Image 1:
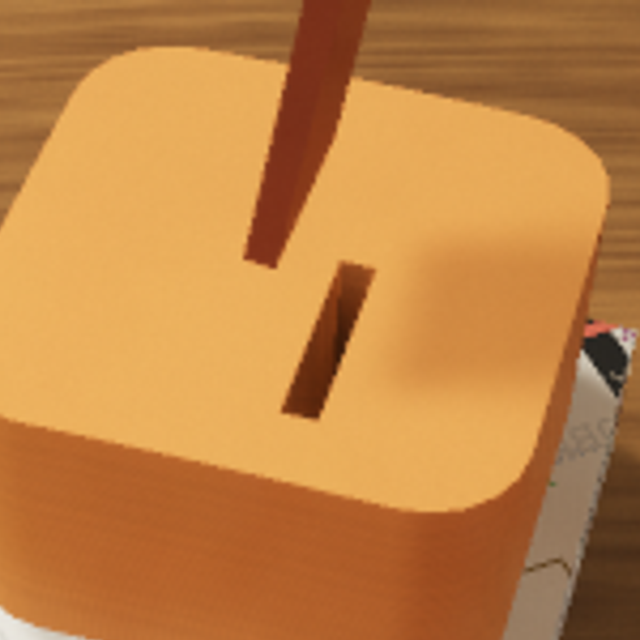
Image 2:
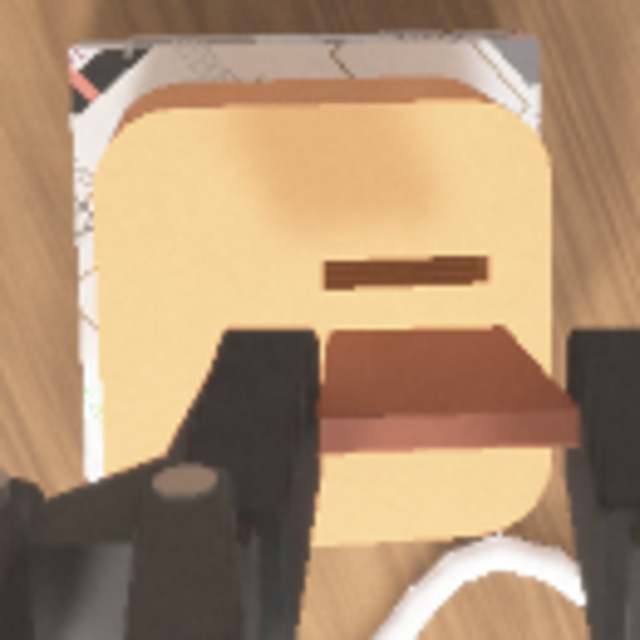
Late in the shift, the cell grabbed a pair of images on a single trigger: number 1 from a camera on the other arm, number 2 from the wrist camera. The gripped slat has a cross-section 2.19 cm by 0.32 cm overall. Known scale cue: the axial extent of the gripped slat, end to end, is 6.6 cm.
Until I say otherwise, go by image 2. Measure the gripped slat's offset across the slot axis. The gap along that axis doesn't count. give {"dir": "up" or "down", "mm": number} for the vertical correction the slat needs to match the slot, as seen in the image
{"dir": "up", "mm": 4.8}
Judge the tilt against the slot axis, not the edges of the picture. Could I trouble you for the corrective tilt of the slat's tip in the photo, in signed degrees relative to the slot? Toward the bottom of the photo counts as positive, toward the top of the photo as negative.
-8°
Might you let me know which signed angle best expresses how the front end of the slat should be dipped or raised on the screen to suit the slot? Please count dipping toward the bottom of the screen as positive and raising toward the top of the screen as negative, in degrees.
-8°
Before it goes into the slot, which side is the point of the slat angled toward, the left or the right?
It's angled toward the right.
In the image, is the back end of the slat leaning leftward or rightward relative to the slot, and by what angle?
Leftward, 5°
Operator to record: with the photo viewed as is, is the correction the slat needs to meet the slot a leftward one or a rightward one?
Rightward
